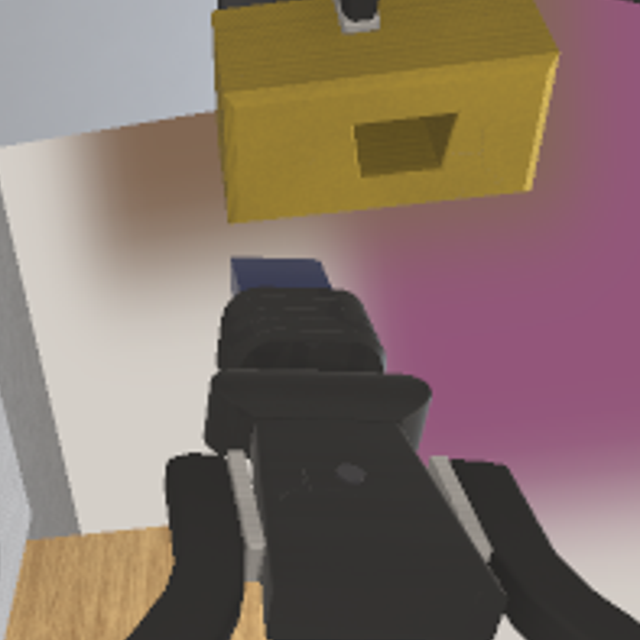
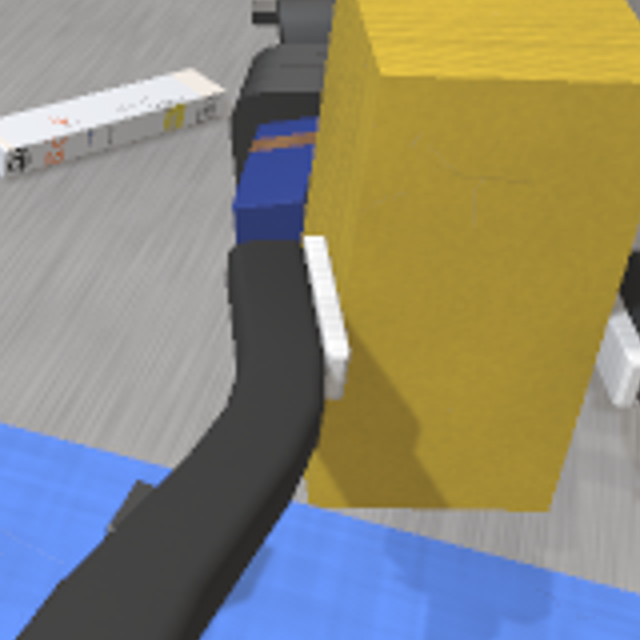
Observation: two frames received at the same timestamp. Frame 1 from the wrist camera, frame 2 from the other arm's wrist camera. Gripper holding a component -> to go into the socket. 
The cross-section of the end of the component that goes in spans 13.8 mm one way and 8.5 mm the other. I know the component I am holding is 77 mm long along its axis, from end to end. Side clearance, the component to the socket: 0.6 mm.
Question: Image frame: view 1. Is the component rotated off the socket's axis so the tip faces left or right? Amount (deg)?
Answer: left, 6°
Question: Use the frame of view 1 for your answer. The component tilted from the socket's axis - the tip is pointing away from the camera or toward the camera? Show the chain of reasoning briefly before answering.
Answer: Tip at (270, 282)
50 mm back along its center line: (333, 464)
If it were straight, that would be at (311, 540)
The difference has a component of 58.9 px toward the camera
At about 4.88 px/mm, that's 58.9 / 4.88 = 12.1 mm
Its rear end leans asin(12.1 / 50) = 14° that way, so its tip points away from the camera
So: away
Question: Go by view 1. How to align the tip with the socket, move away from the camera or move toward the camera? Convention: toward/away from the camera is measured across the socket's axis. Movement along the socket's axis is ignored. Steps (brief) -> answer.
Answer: View 1: tip at (270, 282), socket at (402, 147)
View 2: tip at (270, 247), socket at (430, 148)
Let g be the gap along the axis, d the offset away from view 1's camera, and s the offset to the right in view 1
s ≈ -23.4 mm
In view 1 it looks 12.2 mm out along the axis: 0.61 g + 0.79 d + 0.08 s = 12.2
In view 2 it looks -21.0 mm across the axis (right is positive): -0.79 d + 0.61 s = -21.0
Solving: g = 12.0 mm, d = 8.5 mm
So: toward
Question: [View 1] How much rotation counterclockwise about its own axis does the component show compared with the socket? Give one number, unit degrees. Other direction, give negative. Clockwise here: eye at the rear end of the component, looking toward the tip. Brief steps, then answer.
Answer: Across its tip, its midline runs from (229, 280) to (311, 283)
Matched to the socket, that would run from (229, 287) to (312, 276)
So it's rolled about 10° clockwise
So: -10
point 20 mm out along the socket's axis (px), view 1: (427, 231)
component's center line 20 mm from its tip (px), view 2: (297, 156)
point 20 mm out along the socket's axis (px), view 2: (397, 58)
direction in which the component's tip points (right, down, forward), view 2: [-0.25, 0.62, -0.74]
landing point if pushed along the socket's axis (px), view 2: (280, 310)
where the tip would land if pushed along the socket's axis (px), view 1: (262, 231)
